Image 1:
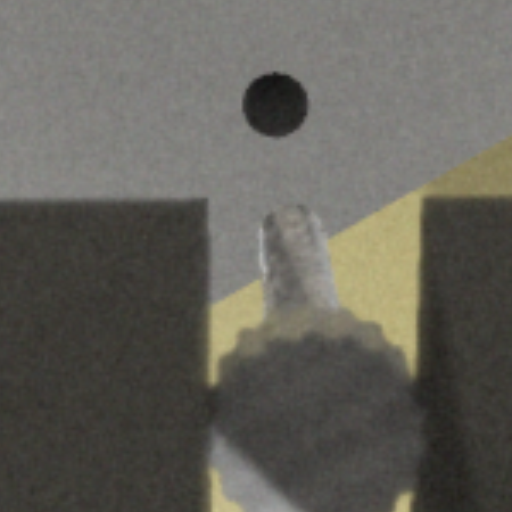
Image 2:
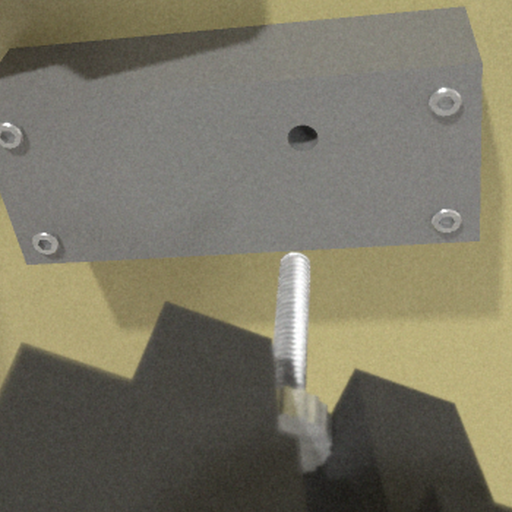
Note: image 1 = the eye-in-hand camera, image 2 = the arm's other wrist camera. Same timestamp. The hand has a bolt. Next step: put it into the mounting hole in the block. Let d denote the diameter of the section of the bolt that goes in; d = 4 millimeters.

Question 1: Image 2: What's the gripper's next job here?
It's lined up and straight, so push it straight in.
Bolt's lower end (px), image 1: (292, 235)
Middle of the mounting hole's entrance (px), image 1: (275, 105)
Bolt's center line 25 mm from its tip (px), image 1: (313, 407)
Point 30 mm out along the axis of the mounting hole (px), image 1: (291, 230)
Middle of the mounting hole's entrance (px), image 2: (302, 138)
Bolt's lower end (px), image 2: (295, 263)
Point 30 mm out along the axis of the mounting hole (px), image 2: (294, 260)
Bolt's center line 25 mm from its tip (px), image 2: (285, 418)
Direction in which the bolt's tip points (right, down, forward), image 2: [0.08, -0.56, 0.82]
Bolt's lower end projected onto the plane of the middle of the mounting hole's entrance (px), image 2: (303, 137)
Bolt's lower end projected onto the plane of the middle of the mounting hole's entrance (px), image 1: (275, 106)
